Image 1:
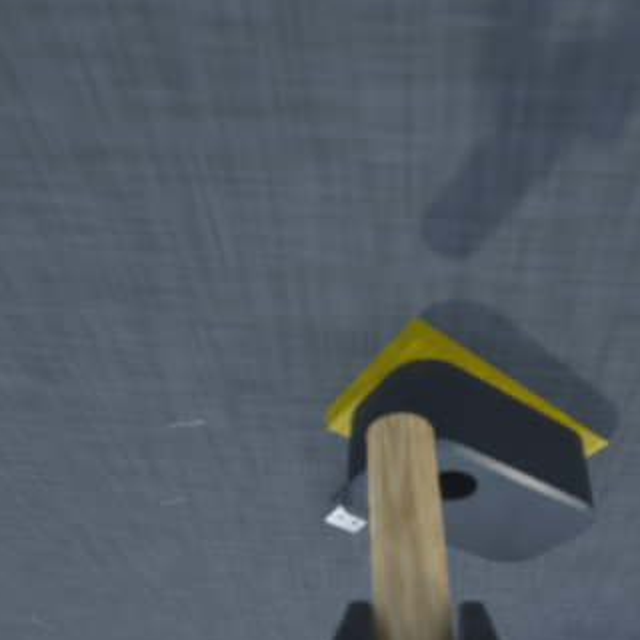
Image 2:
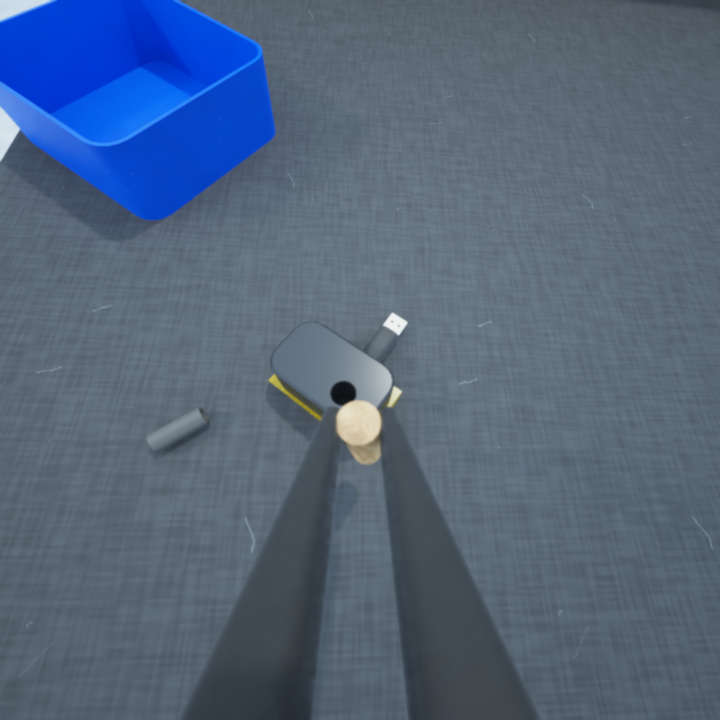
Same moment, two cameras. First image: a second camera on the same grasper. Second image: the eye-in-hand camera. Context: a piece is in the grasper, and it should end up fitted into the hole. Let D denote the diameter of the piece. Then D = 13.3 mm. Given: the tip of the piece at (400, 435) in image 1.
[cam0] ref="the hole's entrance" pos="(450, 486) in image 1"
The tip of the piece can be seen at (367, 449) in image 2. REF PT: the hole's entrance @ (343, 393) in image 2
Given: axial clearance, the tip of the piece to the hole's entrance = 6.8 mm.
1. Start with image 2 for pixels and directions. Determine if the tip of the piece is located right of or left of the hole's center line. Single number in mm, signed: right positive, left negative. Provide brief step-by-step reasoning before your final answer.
Tip at (367, 449), hole at (343, 393)
Gap along the axis ≈ 6.8 mm
Pushed straight in, it lands at (366, 451)
Its miss has a component of 23.7 px right
Scale that way ≈ 2.01 px/mm
Offset = 23.7 / 2.01 = 11.8 mm
So: 11.8
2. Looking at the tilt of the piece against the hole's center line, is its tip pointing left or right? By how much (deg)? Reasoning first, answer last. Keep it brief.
Tip at (367, 449)
50 mm back along its center line: (359, 426)
If it were straight, that would be at (370, 423)
The difference has a component of 10.5 px left
At about 3.17 px/mm, that's 10.5 / 3.17 = 3.3 mm
Its rear end leans asin(3.3 / 50) = 4° that way, so its tip points right
So: Right, 4 deg
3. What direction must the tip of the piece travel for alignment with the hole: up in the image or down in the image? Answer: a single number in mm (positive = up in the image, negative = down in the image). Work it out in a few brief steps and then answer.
Tip at (367, 449), hole at (343, 393)
Gap along the axis ≈ 6.8 mm
Pushed straight in, it lands at (366, 451)
Its miss has a component of 58.5 px down in the image
Scale that way ≈ 1.99 px/mm
Offset = 58.5 / 1.99 = 29.4 mm
So: 29.4
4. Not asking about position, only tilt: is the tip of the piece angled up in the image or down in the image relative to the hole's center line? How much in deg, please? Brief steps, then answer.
Tip at (367, 449)
50 mm back along its center line: (359, 426)
If it were straight, that would be at (370, 423)
The difference has a component of 2.6 px down in the image
At about 3.15 px/mm, that's 2.6 / 3.15 = 0.8 mm
Its rear end leans asin(0.8 / 50) = 1° that way, so its tip points up in the image
So: Up, 1 deg
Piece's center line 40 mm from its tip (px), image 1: (412, 621)
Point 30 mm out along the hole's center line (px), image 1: (454, 599)
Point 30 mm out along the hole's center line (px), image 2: (340, 370)
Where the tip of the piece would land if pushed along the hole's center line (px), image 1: (400, 408)
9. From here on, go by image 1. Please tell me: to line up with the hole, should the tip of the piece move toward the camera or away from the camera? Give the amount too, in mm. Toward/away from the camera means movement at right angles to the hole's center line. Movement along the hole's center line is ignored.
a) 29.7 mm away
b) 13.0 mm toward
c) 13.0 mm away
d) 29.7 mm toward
a
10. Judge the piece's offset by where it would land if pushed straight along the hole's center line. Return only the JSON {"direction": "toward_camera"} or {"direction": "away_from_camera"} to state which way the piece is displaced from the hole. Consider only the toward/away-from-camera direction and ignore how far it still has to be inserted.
{"direction": "toward_camera"}
